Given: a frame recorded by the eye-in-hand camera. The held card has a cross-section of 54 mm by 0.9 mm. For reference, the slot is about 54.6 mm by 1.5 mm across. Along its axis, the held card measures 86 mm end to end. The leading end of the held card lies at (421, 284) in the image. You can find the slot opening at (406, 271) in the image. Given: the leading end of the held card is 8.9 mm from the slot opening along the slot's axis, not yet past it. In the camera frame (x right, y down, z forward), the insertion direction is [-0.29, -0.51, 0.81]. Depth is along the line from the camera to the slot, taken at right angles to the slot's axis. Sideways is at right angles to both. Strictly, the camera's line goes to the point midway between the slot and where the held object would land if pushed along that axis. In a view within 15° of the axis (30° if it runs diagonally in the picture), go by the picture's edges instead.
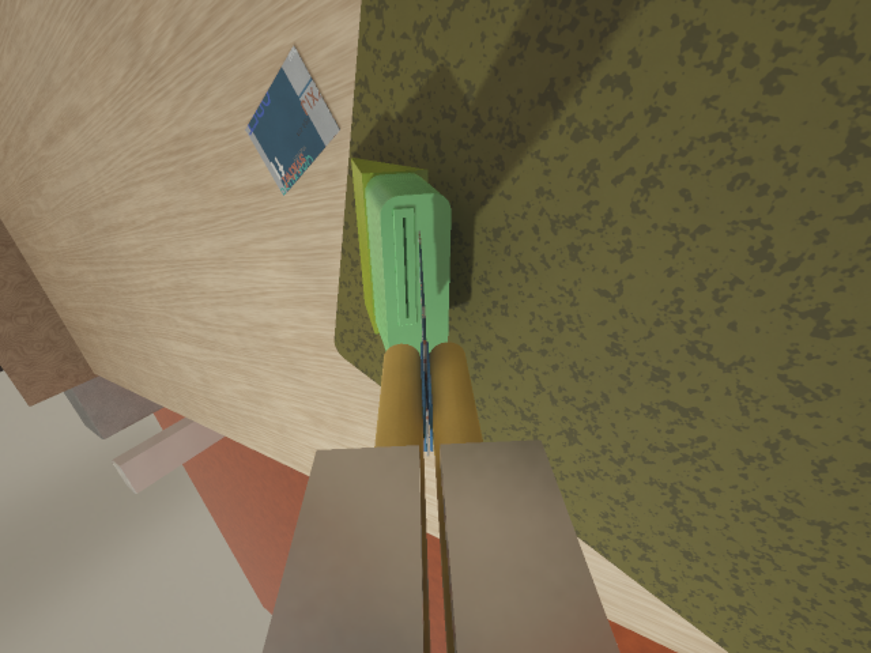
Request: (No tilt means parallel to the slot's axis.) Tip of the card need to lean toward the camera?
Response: Yes
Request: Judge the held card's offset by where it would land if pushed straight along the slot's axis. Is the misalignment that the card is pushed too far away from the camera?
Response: Yes
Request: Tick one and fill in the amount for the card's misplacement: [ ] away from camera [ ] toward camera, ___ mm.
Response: Away from camera, 5.9 mm
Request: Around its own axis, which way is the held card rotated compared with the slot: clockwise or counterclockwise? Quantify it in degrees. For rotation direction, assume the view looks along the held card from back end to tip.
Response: 1° counterclockwise
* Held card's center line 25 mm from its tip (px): (422, 307)
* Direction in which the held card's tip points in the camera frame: [-0.05, -0.48, 0.87]
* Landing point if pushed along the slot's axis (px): (416, 277)
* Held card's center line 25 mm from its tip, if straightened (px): (435, 308)
